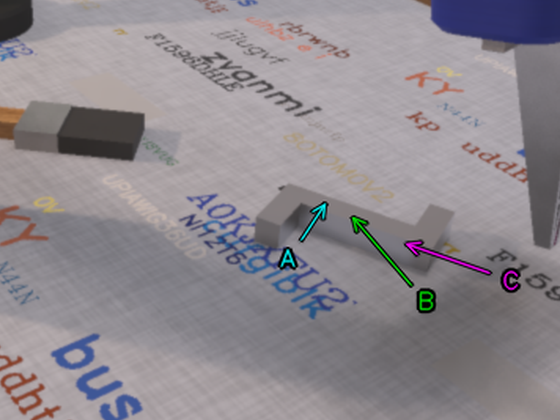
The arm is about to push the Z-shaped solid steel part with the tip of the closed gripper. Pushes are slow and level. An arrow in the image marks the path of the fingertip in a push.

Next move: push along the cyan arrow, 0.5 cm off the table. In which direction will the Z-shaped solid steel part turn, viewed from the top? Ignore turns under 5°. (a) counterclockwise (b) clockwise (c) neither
b

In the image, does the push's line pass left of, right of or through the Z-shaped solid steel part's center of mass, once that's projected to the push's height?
Left of it

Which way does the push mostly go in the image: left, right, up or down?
up

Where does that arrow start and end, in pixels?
From (301, 240) to (324, 204)
